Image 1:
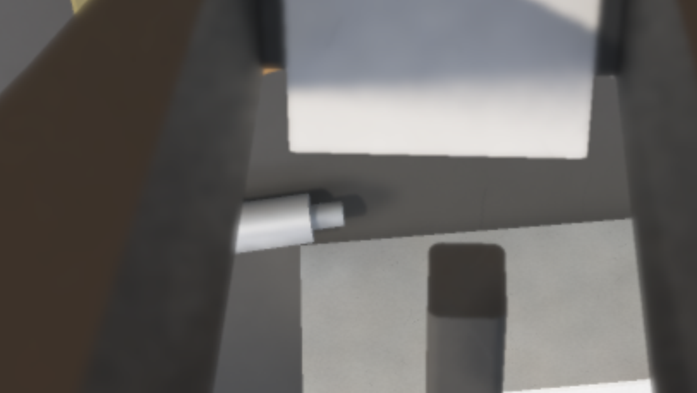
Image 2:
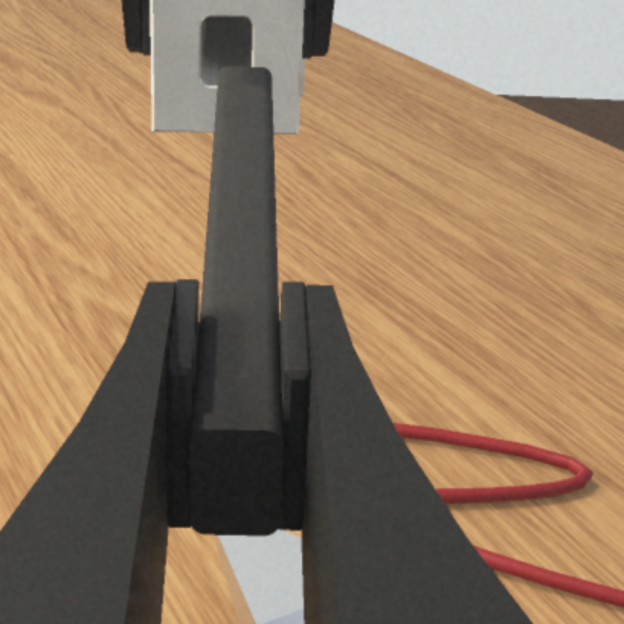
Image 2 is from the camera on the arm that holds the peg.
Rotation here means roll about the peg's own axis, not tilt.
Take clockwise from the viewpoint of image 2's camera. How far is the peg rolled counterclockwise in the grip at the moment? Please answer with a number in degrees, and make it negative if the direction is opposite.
0.0
